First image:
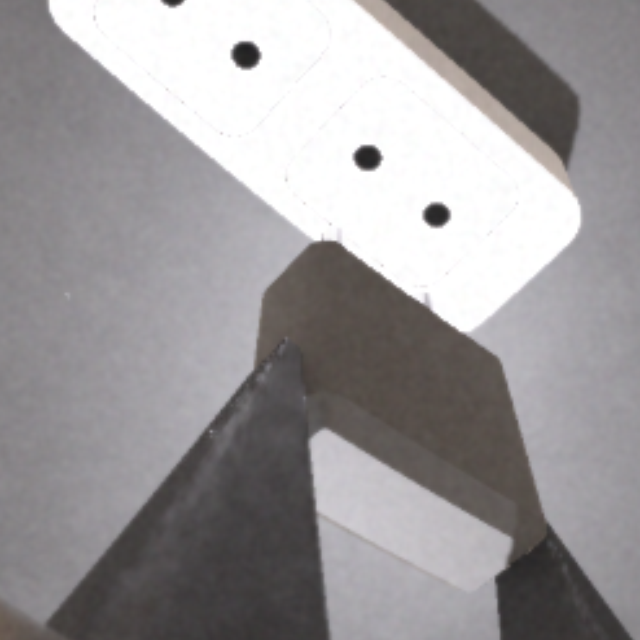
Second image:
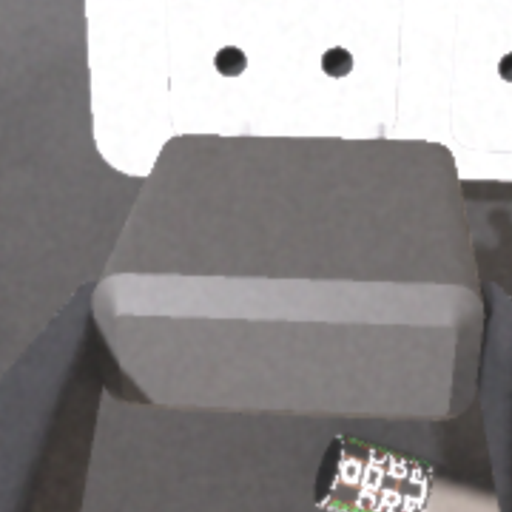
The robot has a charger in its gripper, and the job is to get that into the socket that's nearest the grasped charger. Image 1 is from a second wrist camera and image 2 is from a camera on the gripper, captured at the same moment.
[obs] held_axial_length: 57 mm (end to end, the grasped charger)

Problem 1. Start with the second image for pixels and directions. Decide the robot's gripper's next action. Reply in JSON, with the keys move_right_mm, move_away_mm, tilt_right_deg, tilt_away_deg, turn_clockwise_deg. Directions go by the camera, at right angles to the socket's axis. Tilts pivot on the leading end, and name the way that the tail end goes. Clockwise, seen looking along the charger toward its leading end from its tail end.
{"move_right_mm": -4.5, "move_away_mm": 0.2, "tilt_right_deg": 4, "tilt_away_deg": -2, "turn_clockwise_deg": 0}
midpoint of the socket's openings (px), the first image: (402, 187)
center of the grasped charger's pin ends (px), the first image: (379, 269)
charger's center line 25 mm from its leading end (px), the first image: (387, 356)
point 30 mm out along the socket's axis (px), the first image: (401, 256)
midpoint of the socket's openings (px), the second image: (283, 62)
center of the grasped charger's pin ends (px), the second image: (314, 133)
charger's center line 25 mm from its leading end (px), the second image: (304, 211)
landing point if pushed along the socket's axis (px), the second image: (309, 60)
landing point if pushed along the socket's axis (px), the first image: (385, 174)
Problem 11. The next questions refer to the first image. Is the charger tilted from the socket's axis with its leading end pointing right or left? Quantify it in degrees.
left, 5°
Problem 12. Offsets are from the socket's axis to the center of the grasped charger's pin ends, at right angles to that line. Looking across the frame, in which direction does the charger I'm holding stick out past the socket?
To the left.
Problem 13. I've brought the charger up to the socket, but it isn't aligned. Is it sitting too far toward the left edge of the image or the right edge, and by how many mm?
The left edge, 3.6 mm
